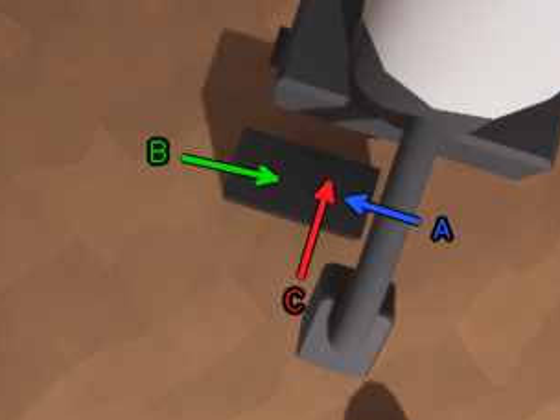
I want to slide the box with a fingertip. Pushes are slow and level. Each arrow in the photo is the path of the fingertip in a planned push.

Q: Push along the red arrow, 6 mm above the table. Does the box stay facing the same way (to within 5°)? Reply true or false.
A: false
